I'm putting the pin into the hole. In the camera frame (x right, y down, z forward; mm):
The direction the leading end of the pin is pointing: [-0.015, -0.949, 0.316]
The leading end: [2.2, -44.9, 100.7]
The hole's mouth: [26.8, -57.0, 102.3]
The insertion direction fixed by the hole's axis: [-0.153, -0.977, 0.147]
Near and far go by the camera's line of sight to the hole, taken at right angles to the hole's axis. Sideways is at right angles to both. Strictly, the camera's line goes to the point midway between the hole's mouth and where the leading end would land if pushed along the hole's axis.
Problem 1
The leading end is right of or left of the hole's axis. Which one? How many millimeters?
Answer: Left, 25.4 mm
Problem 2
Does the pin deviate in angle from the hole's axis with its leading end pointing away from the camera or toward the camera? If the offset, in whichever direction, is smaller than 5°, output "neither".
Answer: Away
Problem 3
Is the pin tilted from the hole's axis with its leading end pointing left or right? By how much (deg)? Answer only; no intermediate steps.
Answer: Right, 5°
